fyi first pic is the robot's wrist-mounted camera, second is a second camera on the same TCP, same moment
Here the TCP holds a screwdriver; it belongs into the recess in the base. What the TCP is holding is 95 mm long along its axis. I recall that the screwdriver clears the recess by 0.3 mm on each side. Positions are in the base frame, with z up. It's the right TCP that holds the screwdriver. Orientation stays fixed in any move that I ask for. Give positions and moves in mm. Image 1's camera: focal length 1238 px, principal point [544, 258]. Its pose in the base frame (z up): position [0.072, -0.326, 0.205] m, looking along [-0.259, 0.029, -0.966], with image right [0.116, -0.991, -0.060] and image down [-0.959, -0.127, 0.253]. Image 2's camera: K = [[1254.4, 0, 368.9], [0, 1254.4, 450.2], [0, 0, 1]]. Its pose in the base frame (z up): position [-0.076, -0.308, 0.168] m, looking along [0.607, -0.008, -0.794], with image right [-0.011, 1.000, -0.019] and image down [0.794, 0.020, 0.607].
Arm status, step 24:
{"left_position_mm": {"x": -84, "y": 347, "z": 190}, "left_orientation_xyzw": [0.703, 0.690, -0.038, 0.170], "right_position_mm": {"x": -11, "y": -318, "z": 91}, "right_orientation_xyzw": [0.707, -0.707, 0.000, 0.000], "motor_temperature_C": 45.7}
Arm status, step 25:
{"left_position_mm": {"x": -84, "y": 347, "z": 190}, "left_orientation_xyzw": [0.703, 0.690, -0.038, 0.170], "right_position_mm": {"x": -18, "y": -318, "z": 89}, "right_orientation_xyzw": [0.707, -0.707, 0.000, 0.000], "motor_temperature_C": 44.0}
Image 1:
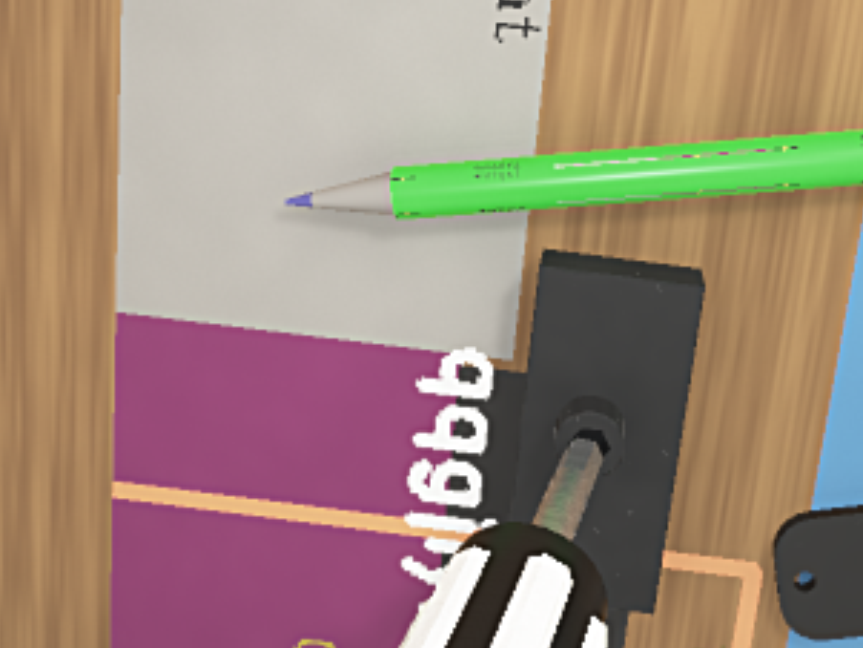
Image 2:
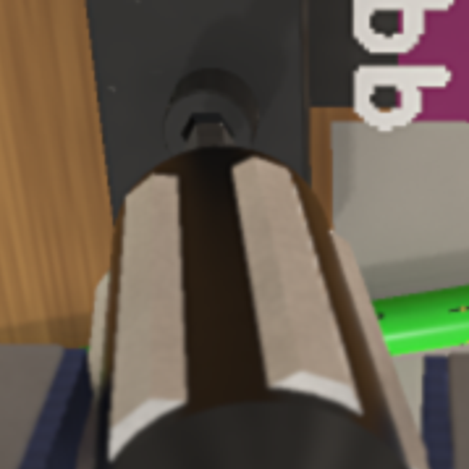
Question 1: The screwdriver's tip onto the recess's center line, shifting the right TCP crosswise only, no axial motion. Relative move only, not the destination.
{"x": 0, "y": -1, "z": 0}
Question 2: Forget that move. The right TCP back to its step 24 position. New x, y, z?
{"x": -11, "y": -318, "z": 91}
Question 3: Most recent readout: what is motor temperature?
44.0 C
